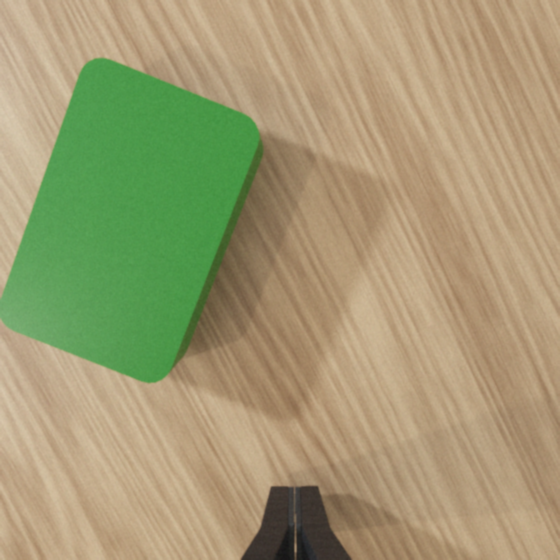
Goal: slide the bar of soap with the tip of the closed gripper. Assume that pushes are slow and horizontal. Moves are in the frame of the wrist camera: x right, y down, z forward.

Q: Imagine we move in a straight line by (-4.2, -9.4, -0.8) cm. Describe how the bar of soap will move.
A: It slides along with almost no turn.

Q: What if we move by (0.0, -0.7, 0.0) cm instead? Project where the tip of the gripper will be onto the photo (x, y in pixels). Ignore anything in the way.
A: (294, 492)
